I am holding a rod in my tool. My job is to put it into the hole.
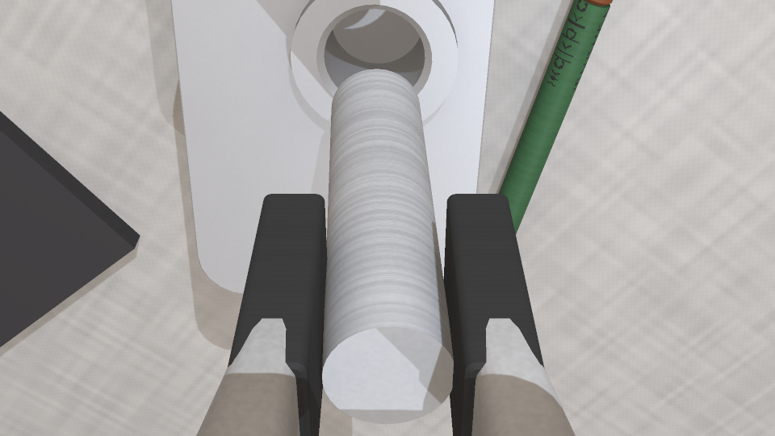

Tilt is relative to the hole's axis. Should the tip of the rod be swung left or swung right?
It should be swung right.
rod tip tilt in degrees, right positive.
-3
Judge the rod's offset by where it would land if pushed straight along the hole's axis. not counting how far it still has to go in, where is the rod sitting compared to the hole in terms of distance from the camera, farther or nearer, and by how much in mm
farther, 5.6 mm
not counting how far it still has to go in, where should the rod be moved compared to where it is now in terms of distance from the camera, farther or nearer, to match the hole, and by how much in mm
nearer, 5.6 mm
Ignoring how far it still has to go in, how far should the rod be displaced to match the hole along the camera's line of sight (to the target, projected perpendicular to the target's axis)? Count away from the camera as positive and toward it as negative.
-5.6 mm
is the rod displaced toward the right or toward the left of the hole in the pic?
toward the right
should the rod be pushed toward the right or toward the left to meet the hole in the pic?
toward the left
